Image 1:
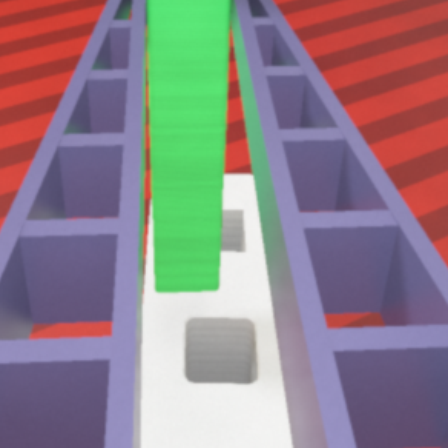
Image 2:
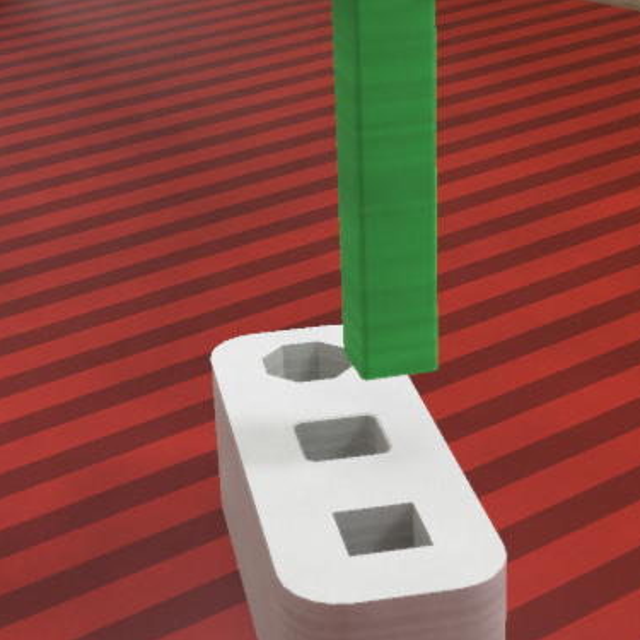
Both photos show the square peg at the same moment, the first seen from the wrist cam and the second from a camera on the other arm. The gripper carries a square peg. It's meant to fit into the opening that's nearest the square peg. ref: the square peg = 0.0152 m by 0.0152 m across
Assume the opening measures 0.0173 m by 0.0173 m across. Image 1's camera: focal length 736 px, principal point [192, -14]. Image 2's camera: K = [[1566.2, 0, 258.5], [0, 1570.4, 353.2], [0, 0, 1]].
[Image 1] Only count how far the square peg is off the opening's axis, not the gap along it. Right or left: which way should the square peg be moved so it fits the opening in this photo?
right

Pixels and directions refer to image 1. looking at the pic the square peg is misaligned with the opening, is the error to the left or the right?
to the left

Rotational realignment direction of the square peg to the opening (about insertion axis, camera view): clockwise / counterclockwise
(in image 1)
clockwise

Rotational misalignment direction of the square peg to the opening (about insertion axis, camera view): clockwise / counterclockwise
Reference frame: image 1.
counterclockwise

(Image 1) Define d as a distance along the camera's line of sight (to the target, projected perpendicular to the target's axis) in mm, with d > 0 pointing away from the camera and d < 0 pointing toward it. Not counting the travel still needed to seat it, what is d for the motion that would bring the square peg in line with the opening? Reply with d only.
-8

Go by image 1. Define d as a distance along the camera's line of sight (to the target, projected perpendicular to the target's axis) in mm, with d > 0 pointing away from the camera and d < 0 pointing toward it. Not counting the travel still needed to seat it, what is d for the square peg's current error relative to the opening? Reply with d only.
8

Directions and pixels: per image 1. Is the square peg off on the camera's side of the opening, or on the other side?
the other side
